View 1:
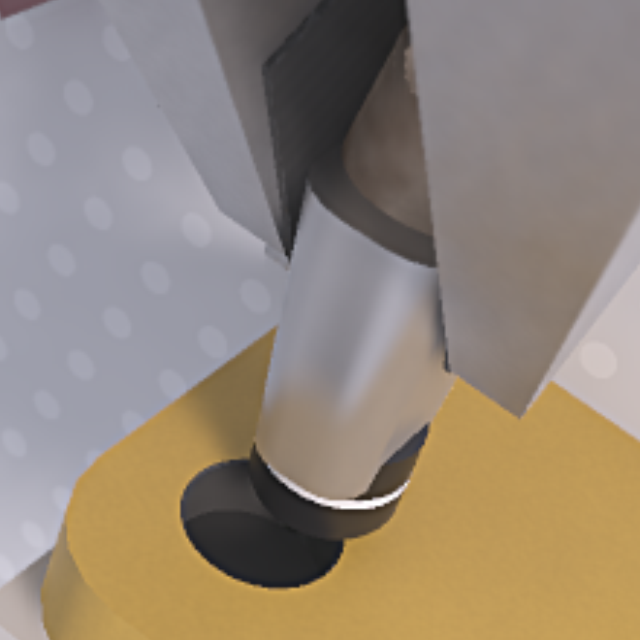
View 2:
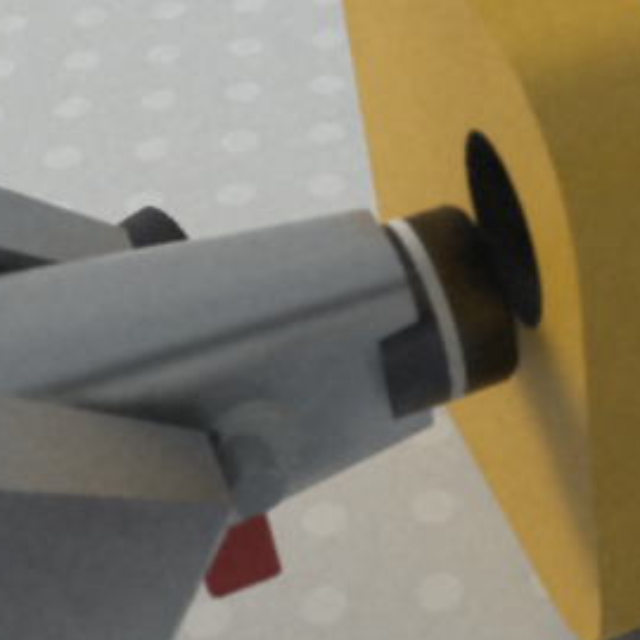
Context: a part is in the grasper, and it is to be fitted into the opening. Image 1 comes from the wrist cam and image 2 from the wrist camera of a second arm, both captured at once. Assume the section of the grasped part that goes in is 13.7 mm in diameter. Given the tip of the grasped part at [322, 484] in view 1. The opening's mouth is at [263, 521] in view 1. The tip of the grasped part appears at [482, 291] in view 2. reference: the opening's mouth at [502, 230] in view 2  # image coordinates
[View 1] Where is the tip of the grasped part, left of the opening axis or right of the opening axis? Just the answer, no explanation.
right

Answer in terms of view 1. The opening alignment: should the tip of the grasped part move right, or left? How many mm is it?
3.4 mm left

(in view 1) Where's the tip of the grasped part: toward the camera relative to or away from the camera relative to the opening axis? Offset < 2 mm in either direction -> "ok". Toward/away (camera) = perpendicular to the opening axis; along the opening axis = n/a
away

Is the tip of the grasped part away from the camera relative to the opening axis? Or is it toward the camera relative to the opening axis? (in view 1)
away

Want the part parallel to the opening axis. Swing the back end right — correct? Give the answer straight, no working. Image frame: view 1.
yes

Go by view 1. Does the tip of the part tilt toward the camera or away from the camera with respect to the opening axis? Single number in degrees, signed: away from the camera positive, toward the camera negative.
-1

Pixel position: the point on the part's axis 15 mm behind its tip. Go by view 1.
[371, 360]

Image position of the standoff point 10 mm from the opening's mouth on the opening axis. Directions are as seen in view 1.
[296, 442]

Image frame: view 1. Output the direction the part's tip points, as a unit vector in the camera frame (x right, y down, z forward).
[-0.33, 0.75, 0.58]

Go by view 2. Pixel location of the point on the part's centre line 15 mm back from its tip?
[285, 358]

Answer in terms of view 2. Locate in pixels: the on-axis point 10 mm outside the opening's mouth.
[366, 271]

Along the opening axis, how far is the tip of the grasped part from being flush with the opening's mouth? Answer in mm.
1.5 mm

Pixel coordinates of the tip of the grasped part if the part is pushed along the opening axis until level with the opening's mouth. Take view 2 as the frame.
[502, 284]

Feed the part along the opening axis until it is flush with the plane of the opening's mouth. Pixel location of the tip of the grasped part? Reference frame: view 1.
[317, 495]

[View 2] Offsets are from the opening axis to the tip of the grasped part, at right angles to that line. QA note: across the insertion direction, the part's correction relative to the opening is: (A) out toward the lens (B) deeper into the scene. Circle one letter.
A

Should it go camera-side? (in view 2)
Yes.

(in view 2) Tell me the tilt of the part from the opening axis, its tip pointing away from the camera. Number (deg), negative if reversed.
1

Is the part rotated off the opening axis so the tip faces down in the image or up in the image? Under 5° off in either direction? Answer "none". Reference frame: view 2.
none
